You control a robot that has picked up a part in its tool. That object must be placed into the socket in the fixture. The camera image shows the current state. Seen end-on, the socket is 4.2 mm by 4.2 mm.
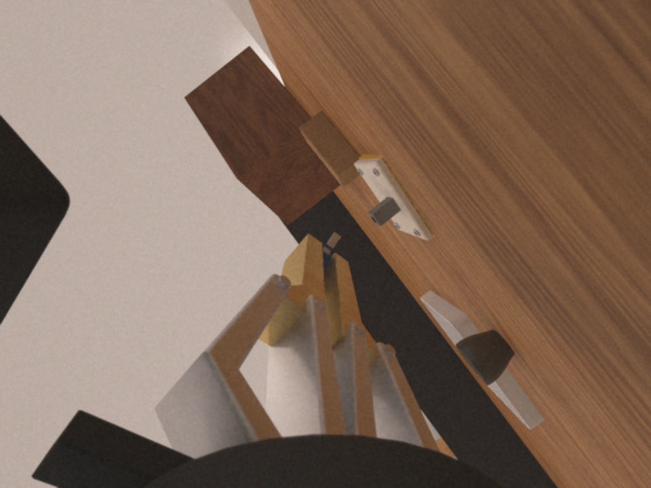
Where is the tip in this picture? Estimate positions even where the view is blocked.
(337, 234)
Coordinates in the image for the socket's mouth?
(373, 219)
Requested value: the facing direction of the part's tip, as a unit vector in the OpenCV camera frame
[0.56, -0.82, 0.08]
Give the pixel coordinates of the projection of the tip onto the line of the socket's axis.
(341, 245)
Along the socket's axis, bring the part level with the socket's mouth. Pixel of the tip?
(372, 206)
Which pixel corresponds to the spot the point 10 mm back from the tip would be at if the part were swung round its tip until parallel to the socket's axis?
(321, 247)
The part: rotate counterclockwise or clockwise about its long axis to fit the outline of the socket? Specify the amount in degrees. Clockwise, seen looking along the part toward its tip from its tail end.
Hard to tell from this view: probably between 48° clockwise and 12° counterclockwise. I'd look again from closer, or from another side.
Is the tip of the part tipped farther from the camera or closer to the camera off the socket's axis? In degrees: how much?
Unclear from this view: probably between 4° closer and 29° farther. A closer look or another angle would help.
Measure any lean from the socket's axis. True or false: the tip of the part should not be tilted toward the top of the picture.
True
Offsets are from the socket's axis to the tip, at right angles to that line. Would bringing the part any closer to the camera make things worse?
Yes
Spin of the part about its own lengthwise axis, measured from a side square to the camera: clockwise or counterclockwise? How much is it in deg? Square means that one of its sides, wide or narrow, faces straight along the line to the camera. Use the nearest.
Hard to tell from this view: probably between 12° clockwise and 47° counterclockwise. I'd look again from closer, or from another side.
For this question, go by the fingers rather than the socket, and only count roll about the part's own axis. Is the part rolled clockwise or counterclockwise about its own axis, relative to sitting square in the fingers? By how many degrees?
Can't tell exactly from this view: somewhere between 14° clockwise and 46° counterclockwise. A closer look or another angle would help.
